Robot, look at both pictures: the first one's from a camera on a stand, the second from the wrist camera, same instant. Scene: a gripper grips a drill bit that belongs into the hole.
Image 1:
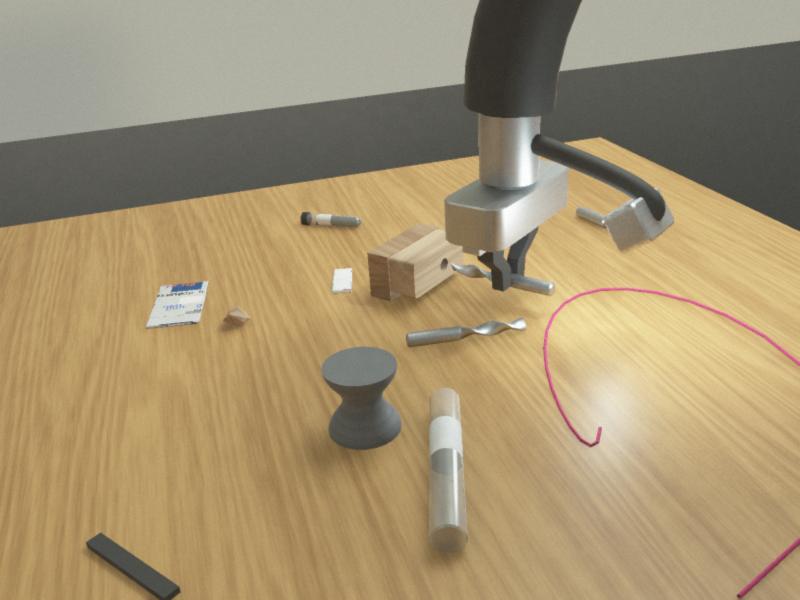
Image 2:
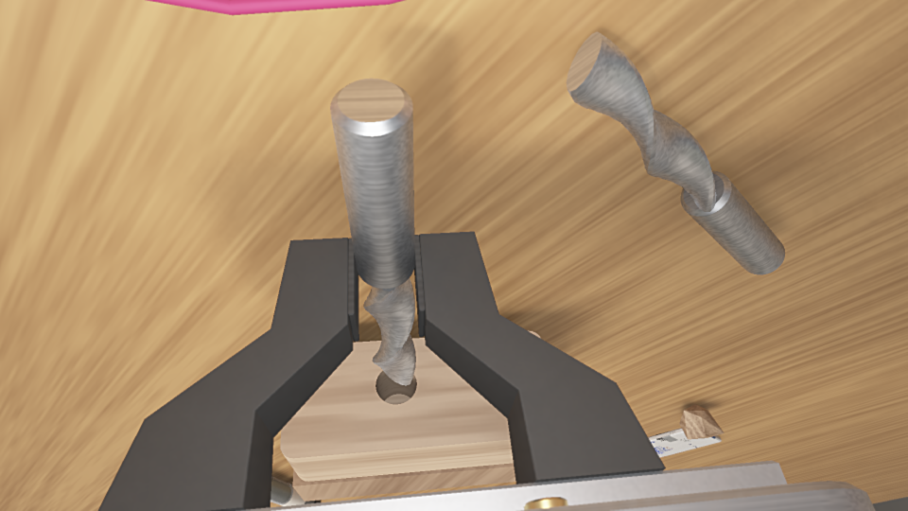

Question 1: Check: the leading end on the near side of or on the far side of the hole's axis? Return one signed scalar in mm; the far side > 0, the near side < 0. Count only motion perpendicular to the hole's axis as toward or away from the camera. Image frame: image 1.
0.0

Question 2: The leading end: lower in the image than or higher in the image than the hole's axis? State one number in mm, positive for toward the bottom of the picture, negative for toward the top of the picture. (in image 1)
0.0
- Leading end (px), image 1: [454, 267]
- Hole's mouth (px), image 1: [444, 264]
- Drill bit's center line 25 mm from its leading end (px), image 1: [481, 273]
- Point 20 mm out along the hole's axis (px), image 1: [465, 269]
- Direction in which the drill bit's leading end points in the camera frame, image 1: [-0.81, -0.22, 0.54]
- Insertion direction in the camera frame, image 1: [-0.81, -0.22, 0.55]
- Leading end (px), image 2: [395, 370]
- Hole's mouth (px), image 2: [396, 384]
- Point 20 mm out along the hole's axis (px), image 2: [393, 352]
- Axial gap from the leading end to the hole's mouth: 9.4 mm
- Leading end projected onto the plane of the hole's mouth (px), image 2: [396, 384]
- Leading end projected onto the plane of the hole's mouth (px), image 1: [444, 264]

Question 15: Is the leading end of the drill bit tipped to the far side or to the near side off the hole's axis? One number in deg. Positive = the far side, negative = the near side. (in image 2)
0
